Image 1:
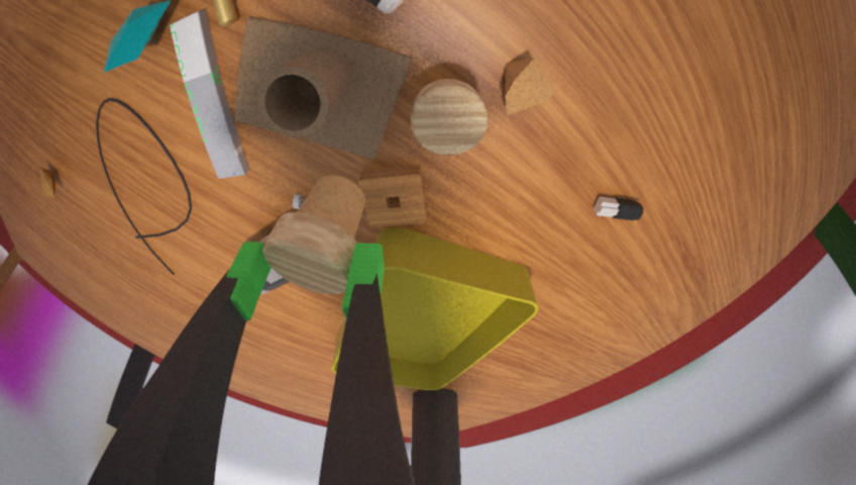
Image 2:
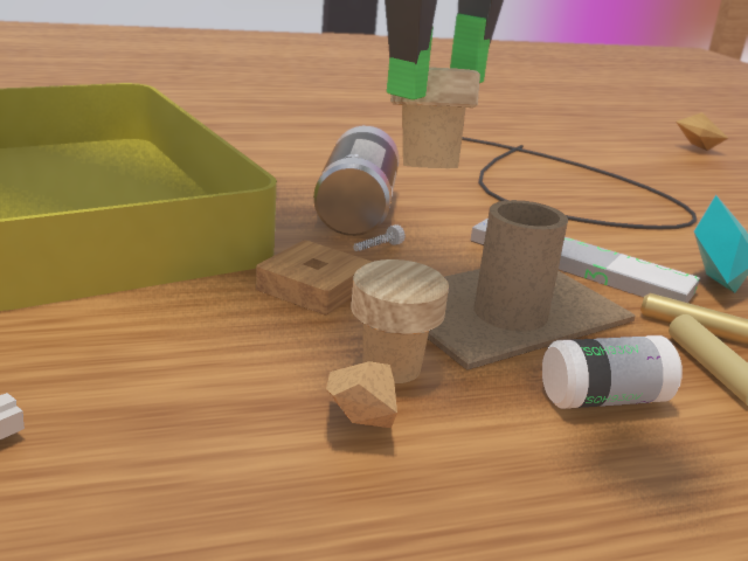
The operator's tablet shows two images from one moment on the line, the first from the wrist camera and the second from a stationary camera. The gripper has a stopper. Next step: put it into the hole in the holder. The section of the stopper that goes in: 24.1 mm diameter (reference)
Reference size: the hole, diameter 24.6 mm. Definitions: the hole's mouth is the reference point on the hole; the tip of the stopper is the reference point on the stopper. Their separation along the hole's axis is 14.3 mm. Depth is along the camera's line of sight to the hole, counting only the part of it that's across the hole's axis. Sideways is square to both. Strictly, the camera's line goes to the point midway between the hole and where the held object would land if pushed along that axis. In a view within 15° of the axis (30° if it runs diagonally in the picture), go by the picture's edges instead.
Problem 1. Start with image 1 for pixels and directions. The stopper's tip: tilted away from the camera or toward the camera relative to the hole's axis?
Toward

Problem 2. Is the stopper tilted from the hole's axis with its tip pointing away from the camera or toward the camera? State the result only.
Toward

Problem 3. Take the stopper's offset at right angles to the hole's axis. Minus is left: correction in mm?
-37.4 mm

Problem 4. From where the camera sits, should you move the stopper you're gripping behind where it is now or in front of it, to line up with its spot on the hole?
In front
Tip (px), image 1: (340, 195)
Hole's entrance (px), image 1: (291, 103)
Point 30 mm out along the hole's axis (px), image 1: (259, 134)
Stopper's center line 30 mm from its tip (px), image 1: (312, 255)
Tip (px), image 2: (430, 166)
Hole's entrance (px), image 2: (528, 214)
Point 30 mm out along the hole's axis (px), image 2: (541, 140)
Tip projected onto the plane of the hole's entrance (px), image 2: (426, 200)
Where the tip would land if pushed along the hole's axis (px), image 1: (347, 176)
